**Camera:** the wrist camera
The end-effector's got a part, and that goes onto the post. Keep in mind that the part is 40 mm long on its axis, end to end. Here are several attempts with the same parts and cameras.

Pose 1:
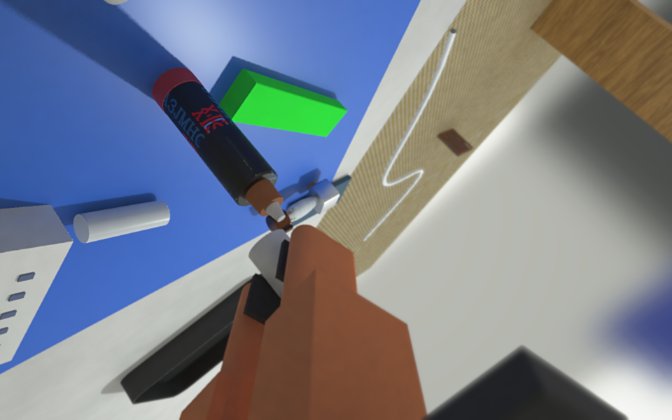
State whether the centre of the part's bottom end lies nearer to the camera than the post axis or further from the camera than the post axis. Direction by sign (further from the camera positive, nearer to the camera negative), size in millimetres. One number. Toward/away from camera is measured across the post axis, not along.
0.9

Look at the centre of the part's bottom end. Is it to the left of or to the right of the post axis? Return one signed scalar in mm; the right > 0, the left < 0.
-9.0

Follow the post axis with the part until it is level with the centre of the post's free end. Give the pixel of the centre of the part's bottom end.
(260, 236)

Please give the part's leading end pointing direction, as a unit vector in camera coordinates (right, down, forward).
[-0.64, -0.72, 0.27]

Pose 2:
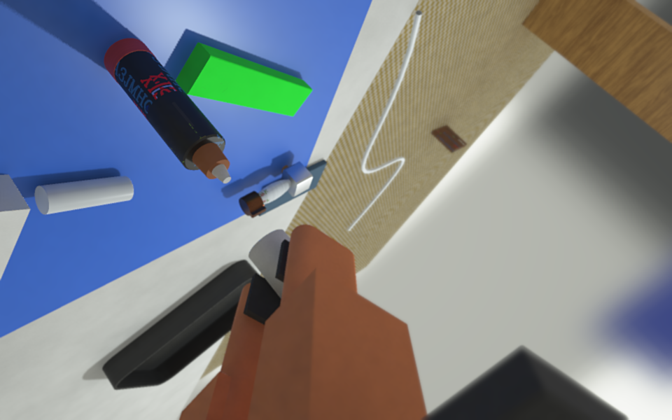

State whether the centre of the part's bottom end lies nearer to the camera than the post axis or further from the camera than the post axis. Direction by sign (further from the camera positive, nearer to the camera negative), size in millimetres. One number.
1.4

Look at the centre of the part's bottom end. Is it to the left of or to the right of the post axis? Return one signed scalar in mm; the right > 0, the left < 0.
-3.2

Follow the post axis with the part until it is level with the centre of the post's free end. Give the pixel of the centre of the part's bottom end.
(220, 187)

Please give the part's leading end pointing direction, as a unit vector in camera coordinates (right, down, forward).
[-0.64, -0.72, 0.27]

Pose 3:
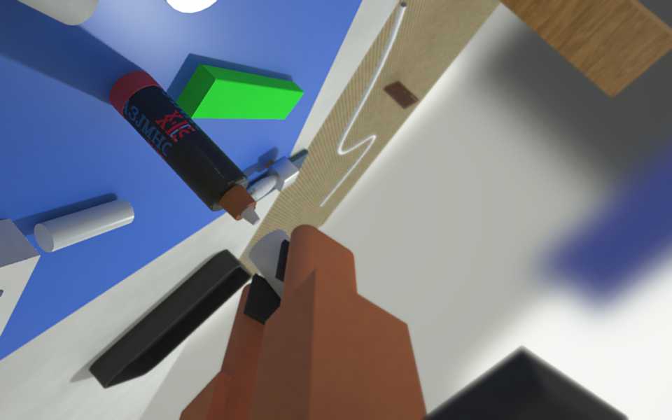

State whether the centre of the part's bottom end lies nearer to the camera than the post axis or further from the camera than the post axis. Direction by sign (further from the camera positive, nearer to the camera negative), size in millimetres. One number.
-4.7

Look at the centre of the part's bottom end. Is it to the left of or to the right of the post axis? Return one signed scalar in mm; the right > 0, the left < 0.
-2.6

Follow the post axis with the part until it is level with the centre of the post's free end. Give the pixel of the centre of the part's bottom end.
(248, 225)

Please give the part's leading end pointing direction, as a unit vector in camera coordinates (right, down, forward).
[-0.64, -0.72, 0.27]

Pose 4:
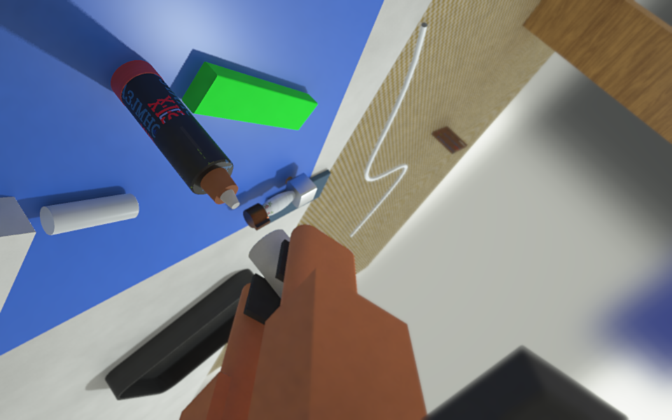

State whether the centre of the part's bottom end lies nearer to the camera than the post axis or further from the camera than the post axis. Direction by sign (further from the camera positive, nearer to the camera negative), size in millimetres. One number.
0.0

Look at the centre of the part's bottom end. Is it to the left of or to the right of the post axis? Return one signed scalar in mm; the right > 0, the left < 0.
0.0

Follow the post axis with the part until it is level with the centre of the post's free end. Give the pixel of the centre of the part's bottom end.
(235, 205)

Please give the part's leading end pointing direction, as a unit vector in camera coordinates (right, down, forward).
[-0.64, -0.72, 0.27]
